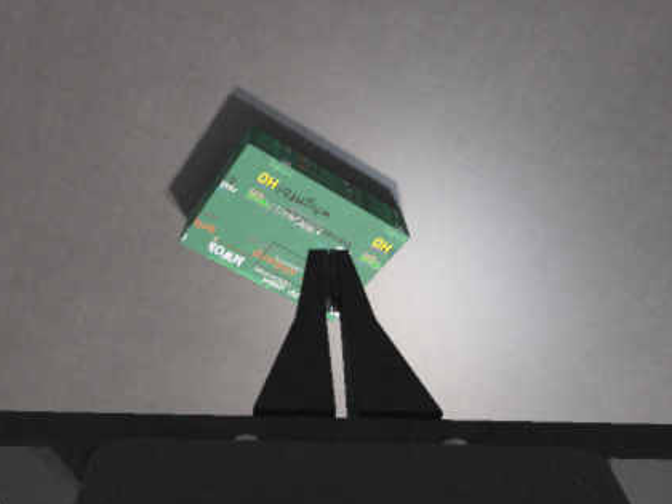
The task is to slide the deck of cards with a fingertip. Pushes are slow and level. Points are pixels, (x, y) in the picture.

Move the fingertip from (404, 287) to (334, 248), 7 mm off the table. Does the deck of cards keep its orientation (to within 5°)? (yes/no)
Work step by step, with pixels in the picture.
In the picture, it goes mostly left.
The center of mass is at (294, 228).
The push's line passes through the center of mass.
Pushing left, through the center of mass, slides it with almost no turn.
Answer: yes
